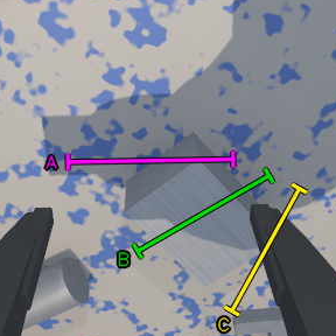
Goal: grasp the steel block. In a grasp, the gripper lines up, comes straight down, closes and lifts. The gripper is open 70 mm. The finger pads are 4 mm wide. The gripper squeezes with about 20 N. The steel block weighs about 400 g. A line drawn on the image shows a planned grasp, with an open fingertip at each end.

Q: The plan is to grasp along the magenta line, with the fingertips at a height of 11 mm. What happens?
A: A finger catches its edge, and pushes it aside.
